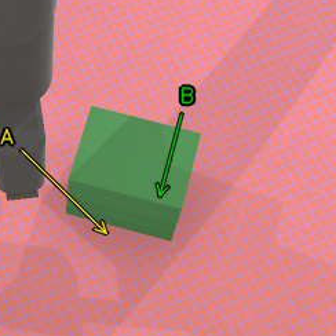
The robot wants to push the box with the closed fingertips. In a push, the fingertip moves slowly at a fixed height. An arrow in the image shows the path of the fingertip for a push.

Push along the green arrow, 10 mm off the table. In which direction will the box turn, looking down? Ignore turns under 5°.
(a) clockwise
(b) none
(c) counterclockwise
a
